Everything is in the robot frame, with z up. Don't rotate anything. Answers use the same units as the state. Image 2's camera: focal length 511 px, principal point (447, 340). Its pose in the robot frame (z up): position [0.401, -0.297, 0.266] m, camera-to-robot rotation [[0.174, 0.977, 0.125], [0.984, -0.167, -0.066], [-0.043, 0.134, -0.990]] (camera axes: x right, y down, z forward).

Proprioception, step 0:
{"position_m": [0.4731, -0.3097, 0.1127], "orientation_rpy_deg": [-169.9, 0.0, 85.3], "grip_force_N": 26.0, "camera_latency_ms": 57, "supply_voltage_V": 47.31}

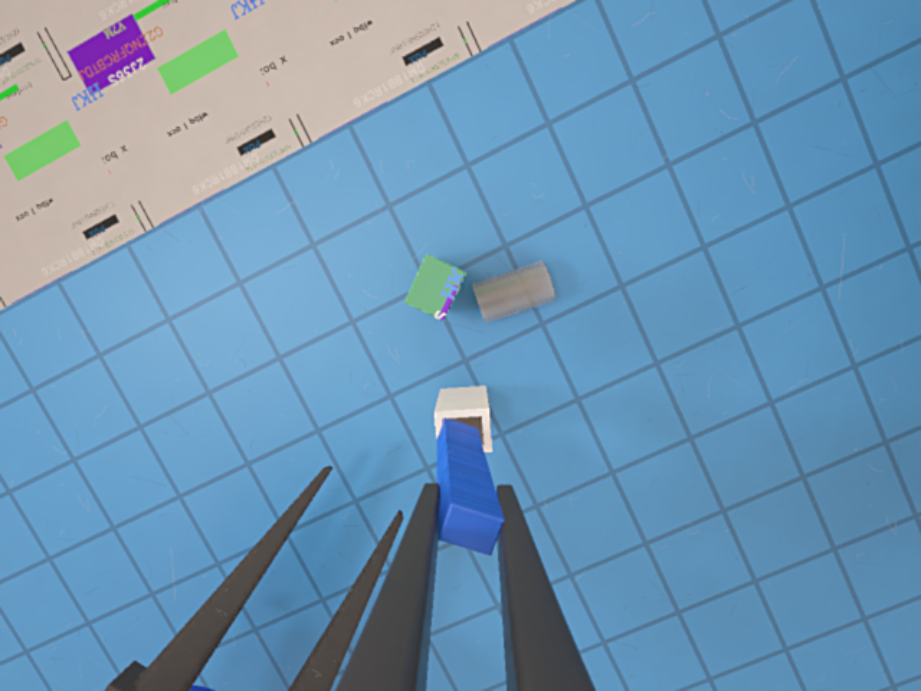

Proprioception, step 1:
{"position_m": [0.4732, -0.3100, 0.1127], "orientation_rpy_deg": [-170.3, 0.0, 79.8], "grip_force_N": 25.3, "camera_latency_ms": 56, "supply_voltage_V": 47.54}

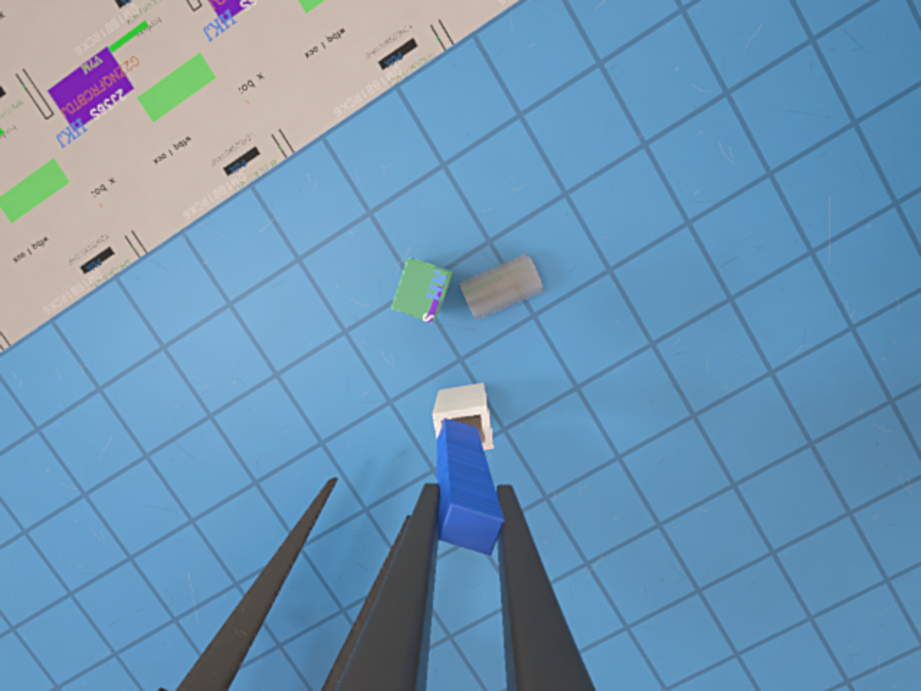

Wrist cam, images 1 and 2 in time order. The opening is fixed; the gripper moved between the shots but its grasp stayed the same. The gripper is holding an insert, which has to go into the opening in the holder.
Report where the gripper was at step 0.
[0.4731, -0.3097, 0.1127]

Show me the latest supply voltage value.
47.54 V
